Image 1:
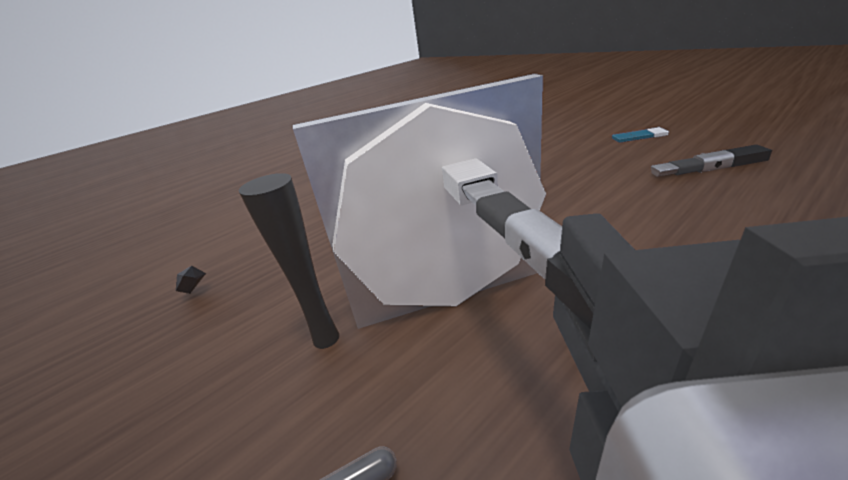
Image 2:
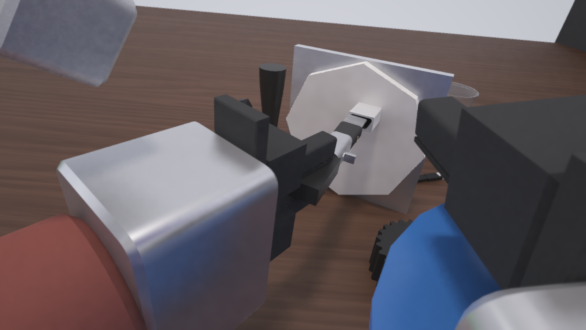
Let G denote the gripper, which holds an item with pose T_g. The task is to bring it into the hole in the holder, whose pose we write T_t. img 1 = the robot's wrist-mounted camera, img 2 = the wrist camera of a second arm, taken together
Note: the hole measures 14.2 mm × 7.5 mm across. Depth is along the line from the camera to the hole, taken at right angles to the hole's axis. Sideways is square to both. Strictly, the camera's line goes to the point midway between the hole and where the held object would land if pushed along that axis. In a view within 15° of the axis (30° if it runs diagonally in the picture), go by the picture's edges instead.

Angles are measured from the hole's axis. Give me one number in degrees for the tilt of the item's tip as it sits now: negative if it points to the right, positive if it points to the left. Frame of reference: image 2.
+2°

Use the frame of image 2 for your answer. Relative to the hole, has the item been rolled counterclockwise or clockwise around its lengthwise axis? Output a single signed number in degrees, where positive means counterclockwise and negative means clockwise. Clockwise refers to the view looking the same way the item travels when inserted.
-3

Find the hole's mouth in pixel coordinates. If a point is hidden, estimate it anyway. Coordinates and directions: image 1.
(478, 189)

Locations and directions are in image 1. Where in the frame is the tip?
(476, 189)

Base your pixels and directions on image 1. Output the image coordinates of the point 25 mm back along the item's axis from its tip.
(505, 213)

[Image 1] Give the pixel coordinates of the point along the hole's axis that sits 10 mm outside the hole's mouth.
(488, 198)

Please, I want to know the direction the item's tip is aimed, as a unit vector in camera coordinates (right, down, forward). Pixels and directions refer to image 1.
[-0.32, -0.46, 0.83]

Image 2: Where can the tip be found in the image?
(357, 120)

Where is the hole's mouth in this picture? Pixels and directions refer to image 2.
(360, 122)

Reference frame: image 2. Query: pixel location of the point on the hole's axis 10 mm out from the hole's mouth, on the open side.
(355, 127)

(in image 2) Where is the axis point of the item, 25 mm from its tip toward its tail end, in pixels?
(345, 135)

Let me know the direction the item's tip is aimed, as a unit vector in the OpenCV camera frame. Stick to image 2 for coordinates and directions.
[0.42, -0.45, 0.79]

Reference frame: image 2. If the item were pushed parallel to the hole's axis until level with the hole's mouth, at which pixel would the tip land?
(357, 120)

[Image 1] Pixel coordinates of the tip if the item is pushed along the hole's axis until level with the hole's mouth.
(474, 188)

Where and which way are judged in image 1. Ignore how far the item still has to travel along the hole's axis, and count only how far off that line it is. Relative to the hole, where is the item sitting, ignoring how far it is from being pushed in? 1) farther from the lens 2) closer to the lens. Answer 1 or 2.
2

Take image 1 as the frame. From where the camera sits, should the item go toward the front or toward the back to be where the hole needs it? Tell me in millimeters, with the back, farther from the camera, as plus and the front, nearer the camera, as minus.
+1.9 mm
